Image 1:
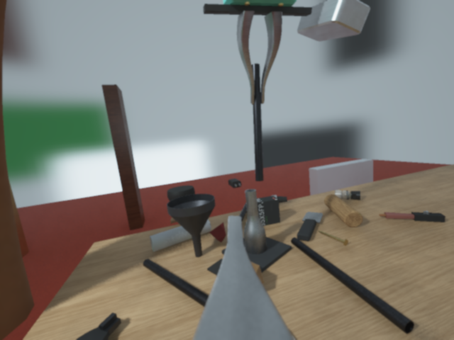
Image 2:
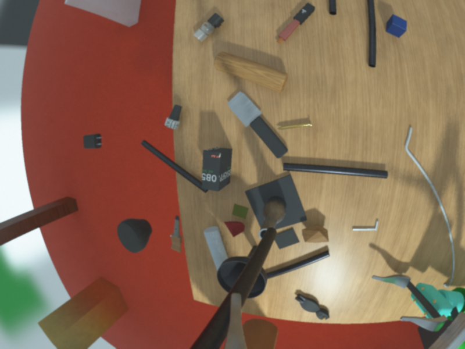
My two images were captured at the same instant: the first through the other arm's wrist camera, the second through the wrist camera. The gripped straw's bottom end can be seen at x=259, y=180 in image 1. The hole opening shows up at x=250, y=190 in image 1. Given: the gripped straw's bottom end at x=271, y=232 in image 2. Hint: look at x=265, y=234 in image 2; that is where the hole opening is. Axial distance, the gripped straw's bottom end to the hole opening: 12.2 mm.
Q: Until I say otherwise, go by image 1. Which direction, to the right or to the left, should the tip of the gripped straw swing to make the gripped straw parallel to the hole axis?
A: right
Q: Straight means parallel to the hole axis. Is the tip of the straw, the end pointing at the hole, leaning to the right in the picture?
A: No
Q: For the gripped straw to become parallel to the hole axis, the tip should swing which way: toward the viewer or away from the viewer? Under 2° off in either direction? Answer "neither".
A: away
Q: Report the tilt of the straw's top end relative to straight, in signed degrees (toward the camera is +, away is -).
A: -4.1°
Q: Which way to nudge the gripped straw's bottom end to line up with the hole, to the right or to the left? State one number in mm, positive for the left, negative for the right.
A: 12
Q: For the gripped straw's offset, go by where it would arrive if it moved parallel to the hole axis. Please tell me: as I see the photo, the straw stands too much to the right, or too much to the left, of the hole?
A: Too much to the right
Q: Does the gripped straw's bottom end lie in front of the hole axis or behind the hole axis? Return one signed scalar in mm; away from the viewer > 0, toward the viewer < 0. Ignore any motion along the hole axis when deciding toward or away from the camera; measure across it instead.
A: -3
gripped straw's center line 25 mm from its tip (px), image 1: x=258, y=160
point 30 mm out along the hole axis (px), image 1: x=248, y=167
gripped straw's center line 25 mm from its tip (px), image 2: x=265, y=245
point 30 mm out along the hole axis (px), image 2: x=258, y=251
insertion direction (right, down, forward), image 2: [0.32, -0.24, 0.92]
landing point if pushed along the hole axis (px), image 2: x=273, y=226
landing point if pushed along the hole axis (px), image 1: x=260, y=190
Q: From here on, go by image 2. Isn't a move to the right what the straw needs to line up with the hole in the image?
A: No
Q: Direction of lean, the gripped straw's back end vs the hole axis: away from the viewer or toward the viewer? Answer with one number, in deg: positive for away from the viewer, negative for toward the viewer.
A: -3.8
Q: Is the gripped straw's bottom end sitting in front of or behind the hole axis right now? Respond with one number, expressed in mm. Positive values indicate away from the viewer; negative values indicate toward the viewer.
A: -12
